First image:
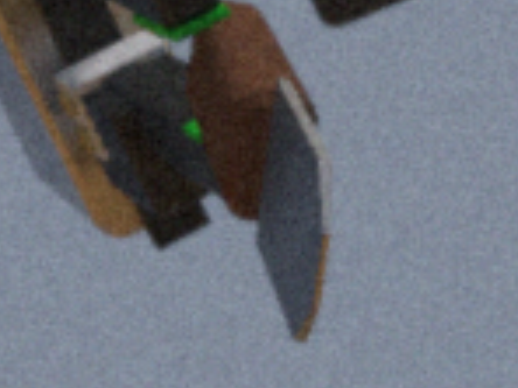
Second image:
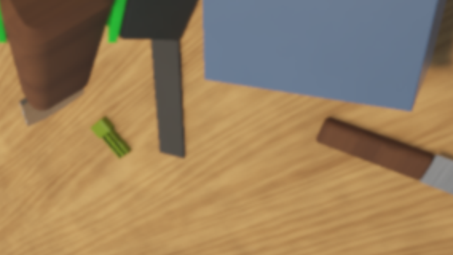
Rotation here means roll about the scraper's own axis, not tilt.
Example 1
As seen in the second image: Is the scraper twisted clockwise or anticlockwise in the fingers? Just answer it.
anticlockwise
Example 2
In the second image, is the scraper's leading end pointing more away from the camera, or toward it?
away
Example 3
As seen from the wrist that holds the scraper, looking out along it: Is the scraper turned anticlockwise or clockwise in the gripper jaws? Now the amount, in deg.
anticlockwise, 31°
